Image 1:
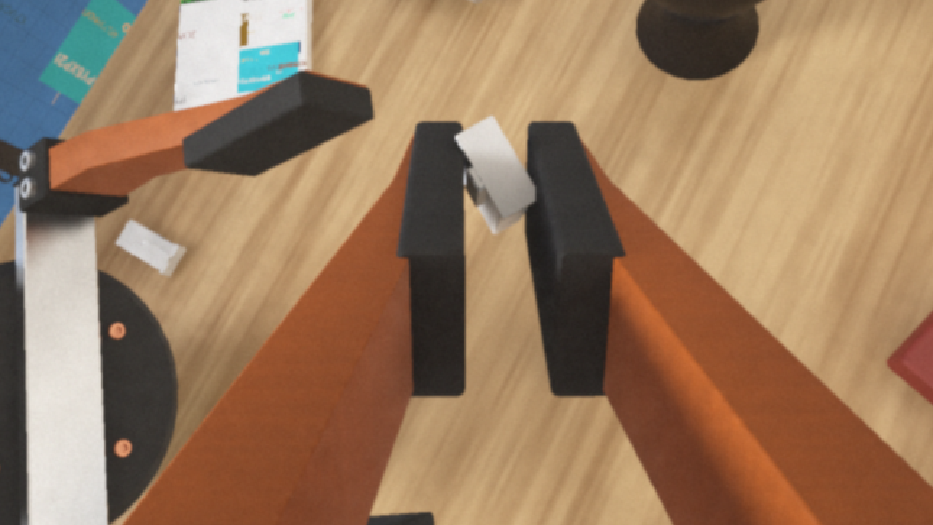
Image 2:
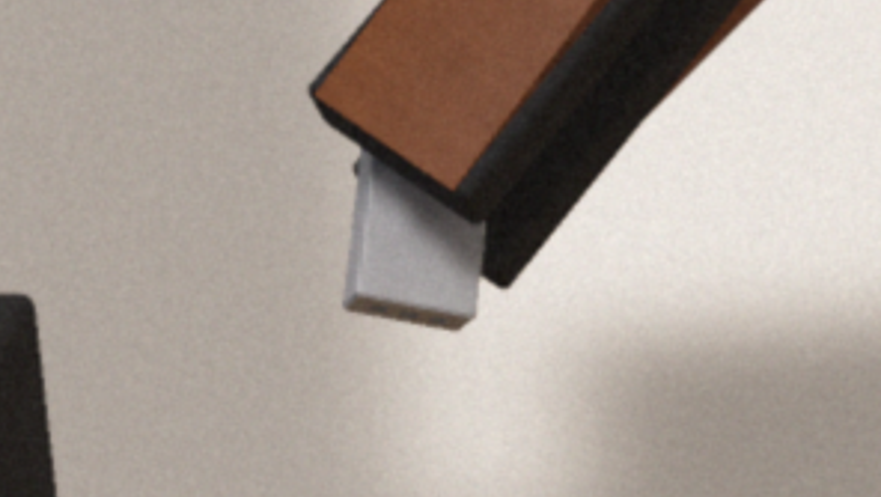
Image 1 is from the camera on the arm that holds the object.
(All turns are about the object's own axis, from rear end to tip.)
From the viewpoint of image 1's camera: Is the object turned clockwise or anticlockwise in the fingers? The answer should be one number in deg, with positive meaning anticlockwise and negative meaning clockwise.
+29

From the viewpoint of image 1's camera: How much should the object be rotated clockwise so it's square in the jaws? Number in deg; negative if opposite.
+29

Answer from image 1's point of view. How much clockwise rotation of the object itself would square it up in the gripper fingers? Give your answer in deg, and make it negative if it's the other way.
+29
